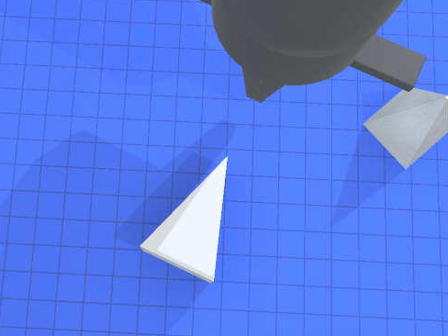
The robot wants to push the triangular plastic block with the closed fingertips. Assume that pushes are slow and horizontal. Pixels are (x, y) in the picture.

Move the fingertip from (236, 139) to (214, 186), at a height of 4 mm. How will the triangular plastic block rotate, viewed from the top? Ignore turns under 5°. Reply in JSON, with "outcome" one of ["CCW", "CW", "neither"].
{"outcome": "neither"}
